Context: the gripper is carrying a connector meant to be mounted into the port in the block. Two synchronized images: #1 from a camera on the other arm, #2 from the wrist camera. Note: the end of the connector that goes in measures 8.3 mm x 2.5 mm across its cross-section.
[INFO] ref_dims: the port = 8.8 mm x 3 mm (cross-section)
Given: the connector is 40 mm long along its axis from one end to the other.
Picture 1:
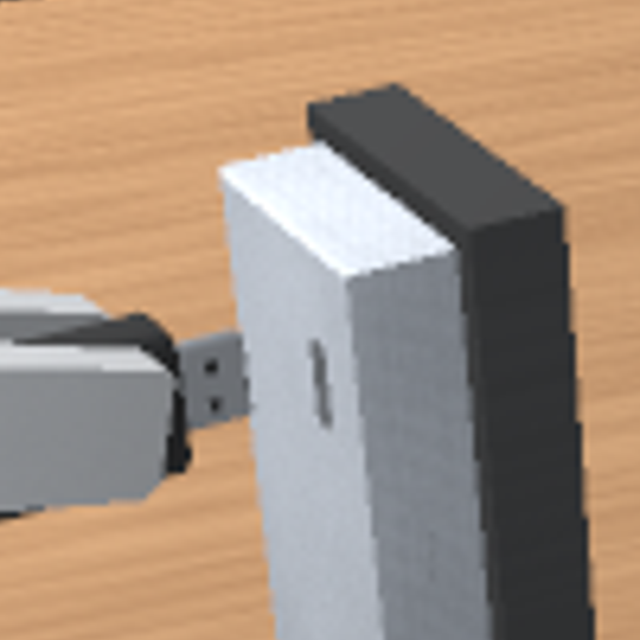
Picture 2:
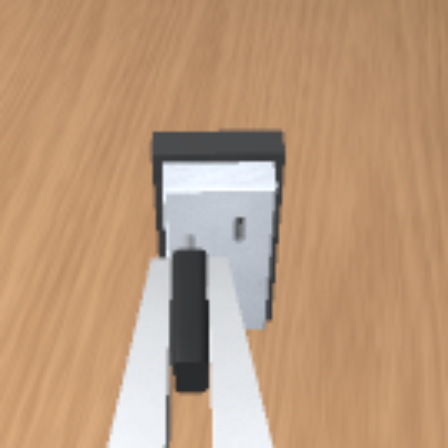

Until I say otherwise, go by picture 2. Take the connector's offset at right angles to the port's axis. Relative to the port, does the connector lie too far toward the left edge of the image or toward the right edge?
It lies too far toward the left edge.
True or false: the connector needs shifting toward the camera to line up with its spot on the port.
True
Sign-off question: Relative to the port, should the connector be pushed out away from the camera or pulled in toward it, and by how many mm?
In toward the camera, 2.8 mm
